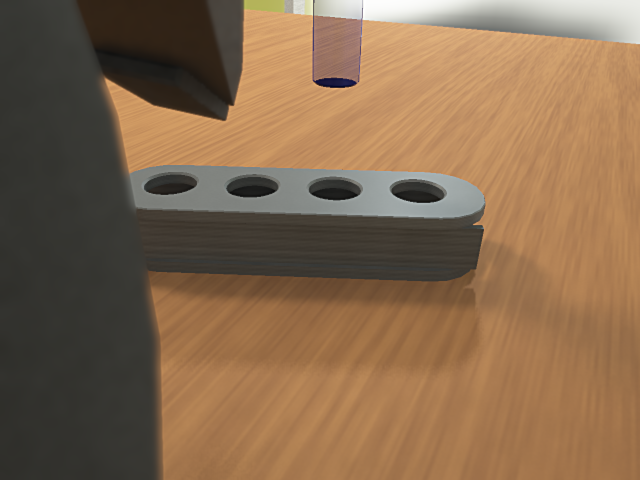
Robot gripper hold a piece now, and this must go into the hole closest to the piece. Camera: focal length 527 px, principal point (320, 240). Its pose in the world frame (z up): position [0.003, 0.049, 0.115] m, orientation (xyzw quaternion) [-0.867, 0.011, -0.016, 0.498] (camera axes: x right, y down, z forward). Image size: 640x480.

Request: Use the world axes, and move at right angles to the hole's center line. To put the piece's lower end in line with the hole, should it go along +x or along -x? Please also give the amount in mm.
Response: +x, 0.5 mm
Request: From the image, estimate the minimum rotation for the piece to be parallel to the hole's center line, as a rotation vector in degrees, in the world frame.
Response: [0, 0, 0]
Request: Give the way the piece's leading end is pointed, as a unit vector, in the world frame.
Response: [0.00, 0.00, -1.00]
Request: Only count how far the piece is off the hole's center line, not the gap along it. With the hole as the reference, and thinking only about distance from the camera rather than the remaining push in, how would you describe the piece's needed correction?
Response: Closer to the camera
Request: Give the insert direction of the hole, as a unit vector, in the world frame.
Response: [0.00, 0.00, -1.00]
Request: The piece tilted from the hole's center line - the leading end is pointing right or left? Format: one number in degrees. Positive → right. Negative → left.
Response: 0
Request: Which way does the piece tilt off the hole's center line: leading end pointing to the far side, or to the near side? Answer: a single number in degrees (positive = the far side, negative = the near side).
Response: 0
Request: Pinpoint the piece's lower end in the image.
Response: (335, 82)
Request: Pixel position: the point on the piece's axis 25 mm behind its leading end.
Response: (338, 9)
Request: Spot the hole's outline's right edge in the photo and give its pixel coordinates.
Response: (360, 188)
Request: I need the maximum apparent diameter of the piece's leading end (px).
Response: 42 px
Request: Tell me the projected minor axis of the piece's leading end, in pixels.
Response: 10 px
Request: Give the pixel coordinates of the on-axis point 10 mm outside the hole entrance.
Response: (335, 164)
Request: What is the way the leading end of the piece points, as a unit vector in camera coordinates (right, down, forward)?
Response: [-0.02, 0.86, 0.50]
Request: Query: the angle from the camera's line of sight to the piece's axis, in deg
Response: 76 degrees
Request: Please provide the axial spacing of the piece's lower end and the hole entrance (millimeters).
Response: 39.6 mm
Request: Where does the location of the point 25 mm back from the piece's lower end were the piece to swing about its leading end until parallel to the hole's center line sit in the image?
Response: (338, 9)
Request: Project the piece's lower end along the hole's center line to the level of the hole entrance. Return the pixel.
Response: (332, 181)
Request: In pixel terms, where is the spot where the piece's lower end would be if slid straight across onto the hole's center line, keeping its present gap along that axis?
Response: (338, 87)
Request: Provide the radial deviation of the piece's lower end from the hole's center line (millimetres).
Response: 6.6 mm
